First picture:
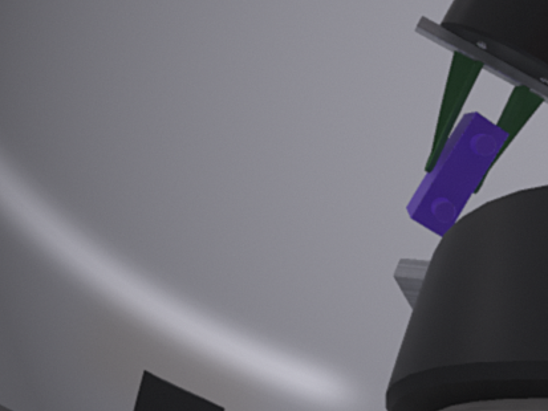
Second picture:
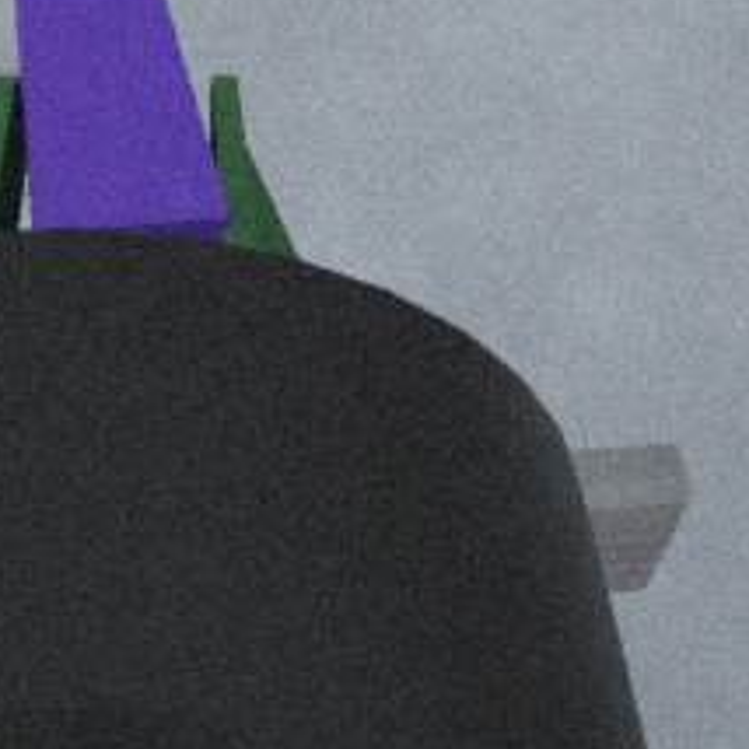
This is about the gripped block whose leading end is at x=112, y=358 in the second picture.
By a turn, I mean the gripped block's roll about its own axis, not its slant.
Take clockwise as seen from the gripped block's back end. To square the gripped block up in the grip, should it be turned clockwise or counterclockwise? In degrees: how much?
8° clockwise
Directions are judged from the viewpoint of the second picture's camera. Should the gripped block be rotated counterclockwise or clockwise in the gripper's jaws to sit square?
clockwise
